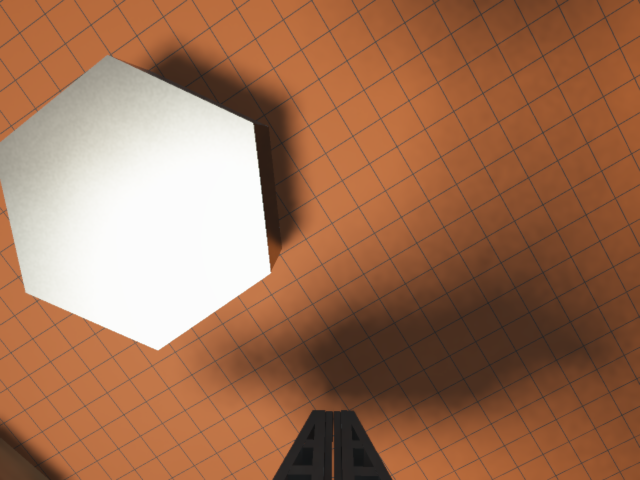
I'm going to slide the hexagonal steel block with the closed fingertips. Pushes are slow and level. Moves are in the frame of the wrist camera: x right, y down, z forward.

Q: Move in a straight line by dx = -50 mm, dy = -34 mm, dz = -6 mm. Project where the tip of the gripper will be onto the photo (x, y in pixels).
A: (147, 300)

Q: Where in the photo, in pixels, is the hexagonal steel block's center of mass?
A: (154, 204)

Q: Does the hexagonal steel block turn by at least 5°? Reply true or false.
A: true

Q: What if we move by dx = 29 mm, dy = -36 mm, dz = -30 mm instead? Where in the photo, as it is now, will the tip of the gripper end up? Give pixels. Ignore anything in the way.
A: (470, 306)

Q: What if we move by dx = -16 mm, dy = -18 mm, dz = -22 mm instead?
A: (267, 377)
